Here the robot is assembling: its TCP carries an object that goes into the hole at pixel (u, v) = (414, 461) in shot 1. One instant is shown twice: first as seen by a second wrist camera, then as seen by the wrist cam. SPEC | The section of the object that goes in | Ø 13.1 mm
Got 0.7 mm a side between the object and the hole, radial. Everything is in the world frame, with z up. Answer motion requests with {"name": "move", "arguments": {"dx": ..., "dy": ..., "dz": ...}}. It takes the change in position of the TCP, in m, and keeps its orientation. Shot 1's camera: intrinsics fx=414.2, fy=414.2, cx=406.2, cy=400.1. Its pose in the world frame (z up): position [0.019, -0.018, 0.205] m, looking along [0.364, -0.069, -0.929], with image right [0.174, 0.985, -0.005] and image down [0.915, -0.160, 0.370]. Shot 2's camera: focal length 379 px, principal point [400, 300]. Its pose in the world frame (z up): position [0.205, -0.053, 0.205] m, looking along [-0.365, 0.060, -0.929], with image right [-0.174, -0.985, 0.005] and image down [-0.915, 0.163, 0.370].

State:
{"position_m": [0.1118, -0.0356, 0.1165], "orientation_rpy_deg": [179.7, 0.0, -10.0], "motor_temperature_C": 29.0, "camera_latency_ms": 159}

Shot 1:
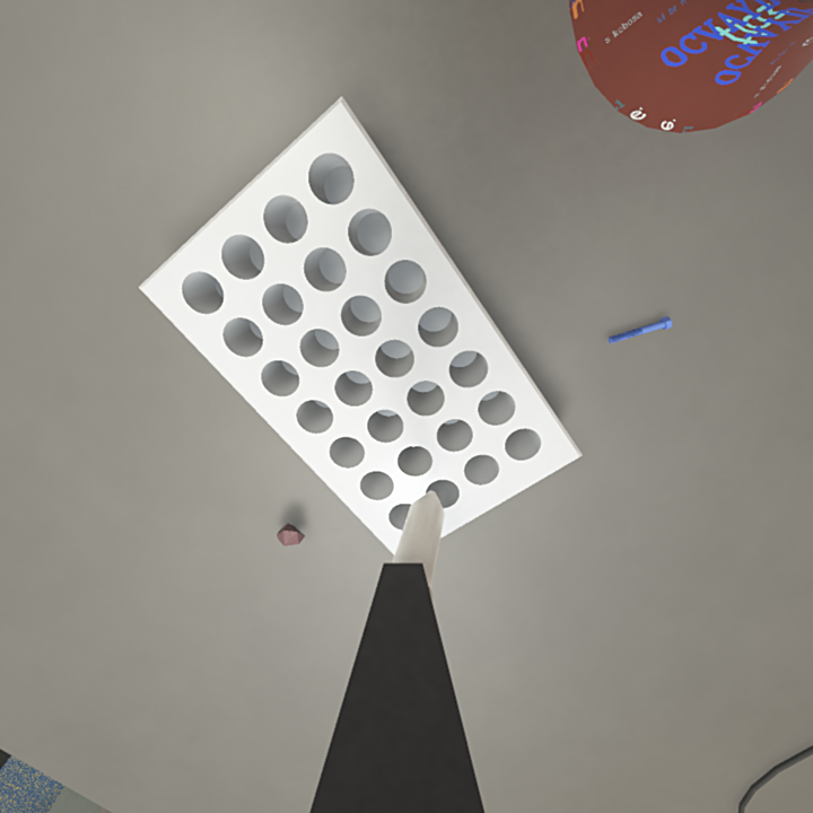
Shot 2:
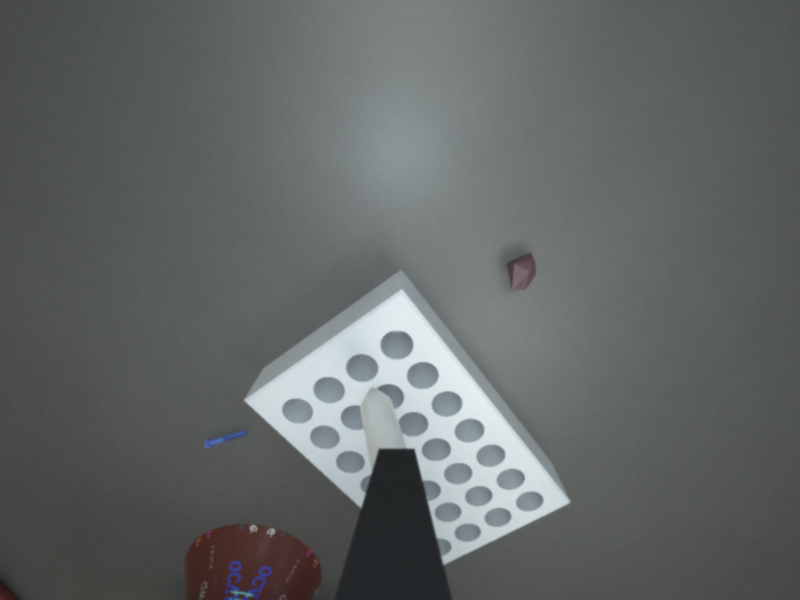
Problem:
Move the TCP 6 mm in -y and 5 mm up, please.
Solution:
{"name": "move", "arguments": {"dx": 0.0000, "dy": -0.0060, "dz": 0.0050}}
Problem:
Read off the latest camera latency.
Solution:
159 ms
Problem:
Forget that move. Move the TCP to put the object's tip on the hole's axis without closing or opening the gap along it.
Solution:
{"name": "move", "arguments": {"dx": -0.0108, "dy": -0.0048, "dz": 0.0000}}
